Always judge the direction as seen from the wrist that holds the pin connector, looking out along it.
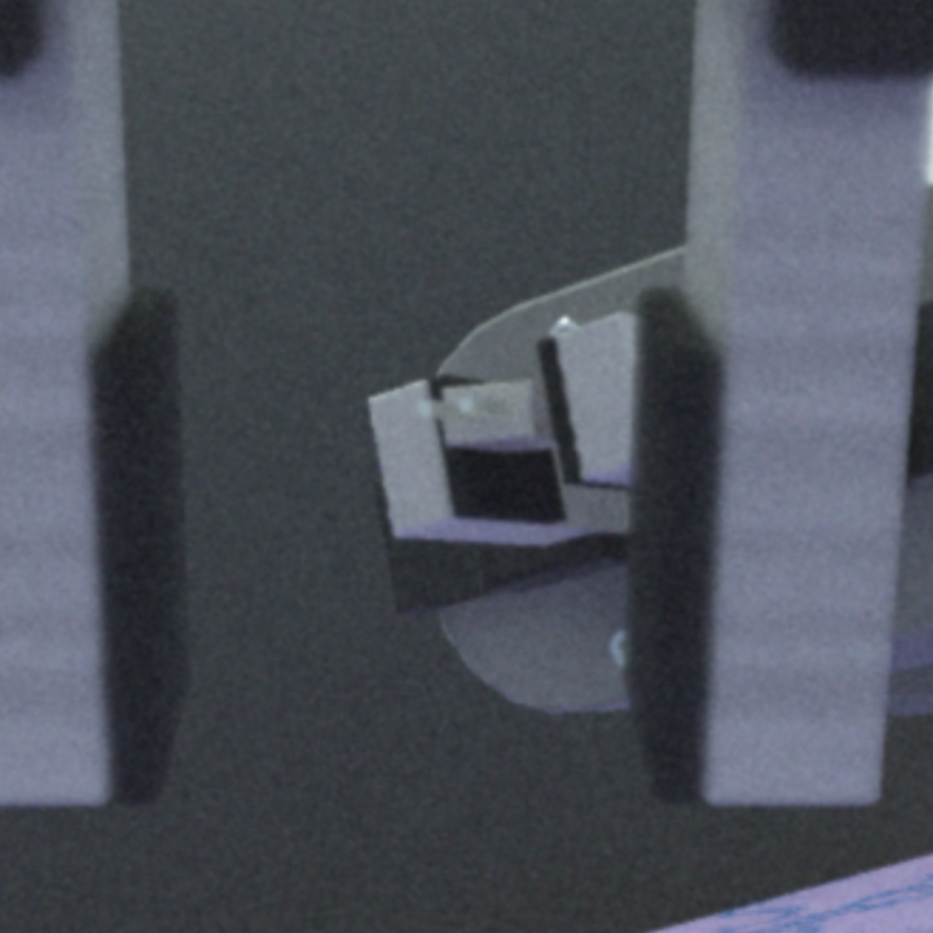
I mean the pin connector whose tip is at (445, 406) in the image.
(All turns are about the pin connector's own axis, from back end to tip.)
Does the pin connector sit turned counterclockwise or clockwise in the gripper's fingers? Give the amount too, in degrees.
counterclockwise, 11 deg
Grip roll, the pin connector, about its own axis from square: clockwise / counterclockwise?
counterclockwise
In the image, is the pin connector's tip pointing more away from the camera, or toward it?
toward
